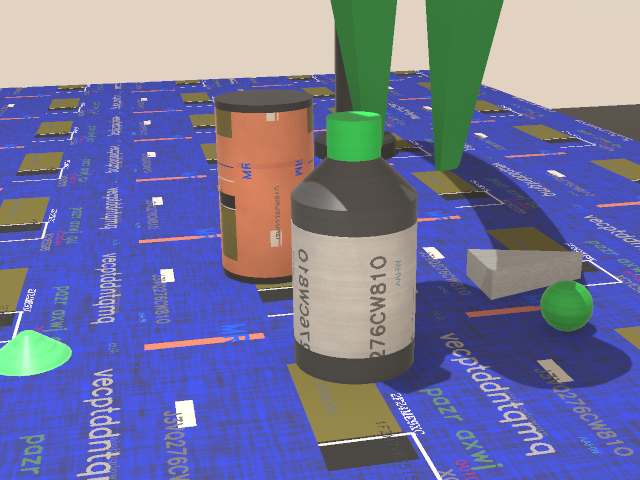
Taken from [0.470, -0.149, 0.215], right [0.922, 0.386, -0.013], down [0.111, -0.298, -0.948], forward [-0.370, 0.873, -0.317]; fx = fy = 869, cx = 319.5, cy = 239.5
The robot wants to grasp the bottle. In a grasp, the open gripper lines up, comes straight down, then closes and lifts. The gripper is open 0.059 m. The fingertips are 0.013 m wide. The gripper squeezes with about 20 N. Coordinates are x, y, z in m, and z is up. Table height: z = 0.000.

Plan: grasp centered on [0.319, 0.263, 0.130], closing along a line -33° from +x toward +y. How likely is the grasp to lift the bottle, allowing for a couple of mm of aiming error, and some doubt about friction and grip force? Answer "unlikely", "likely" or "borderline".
likely
